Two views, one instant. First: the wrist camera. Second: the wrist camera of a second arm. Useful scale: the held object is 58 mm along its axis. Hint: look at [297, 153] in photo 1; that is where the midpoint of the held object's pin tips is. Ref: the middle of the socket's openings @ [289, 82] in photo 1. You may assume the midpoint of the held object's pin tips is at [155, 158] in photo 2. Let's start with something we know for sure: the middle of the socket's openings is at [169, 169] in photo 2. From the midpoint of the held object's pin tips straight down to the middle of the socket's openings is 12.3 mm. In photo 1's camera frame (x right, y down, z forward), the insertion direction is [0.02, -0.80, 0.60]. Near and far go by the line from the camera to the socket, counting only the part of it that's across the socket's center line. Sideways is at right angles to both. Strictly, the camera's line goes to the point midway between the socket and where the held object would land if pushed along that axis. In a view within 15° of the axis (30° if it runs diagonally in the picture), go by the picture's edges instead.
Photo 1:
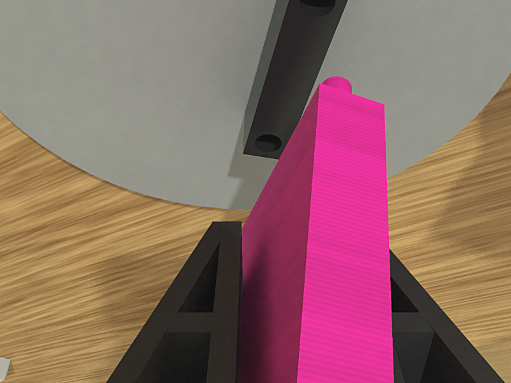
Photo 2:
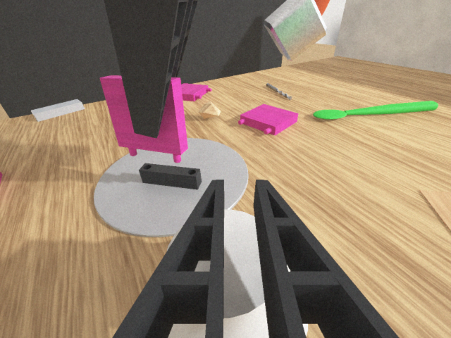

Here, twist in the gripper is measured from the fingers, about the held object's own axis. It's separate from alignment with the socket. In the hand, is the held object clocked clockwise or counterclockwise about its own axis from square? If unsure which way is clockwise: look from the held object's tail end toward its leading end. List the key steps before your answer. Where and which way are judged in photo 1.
Across its leading end, its midline runs from [285, 149] to [309, 157]
Square in the fingers, that would run from [284, 152] to [310, 154]
So it's rolled about 17° clockwise
=> Clockwise
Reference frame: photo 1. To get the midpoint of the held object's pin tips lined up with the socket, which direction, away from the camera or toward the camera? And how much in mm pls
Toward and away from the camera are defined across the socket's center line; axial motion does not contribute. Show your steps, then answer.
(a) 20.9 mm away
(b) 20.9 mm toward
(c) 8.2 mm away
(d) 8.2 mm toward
Photo 1: leading end at [297, 153], socket at [289, 82]
Photo 2: leading end at [155, 158], socket at [169, 169]
Let g be the gap along the axis, d the offset away from photo 1's camera, and s the offset to the right in photo 1
s ≈ 1.2 mm
In photo 1 it looks 14.3 mm out along the axis: 0.67 g + 0.75 d - 0.01 s = 14.3
In photo 2 it looks -8.2 mm across the axis (right is positive): -0.96 d - 0.26 s = -8.2
Solving: g = 12.2 mm, d = 8.2 mm
=> d
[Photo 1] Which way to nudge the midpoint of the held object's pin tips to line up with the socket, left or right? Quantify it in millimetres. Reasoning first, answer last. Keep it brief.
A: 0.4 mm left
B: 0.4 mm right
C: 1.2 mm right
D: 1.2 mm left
Leading end at [297, 153], socket at [289, 82]
Gap along the axis ≈ 12.3 mm
Pushed straight in, it lands at [296, 110]
Its miss has a component of 5.7 px right
Scale that way ≈ 4.74 px/mm
Offset = 5.7 / 4.74 = 1.2 mm
=> D
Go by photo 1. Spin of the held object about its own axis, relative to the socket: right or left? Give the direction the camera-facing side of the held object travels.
Right
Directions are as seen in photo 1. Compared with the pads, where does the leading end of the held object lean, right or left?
Right
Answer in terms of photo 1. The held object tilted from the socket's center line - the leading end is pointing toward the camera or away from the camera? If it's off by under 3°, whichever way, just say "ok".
ok
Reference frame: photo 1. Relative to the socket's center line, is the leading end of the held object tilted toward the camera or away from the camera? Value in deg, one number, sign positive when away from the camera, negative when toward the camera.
2
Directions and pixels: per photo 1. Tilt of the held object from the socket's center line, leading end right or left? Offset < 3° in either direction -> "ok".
Right
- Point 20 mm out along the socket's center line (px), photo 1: [291, 156]
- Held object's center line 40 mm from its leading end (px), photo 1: [278, 339]
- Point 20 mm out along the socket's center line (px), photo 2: [164, 148]
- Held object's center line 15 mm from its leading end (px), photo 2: [151, 140]
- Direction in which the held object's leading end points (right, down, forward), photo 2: [0.01, 0.86, 0.50]
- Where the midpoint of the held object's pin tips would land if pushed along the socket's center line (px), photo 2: [158, 171]
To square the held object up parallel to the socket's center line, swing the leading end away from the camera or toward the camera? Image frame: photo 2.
Away
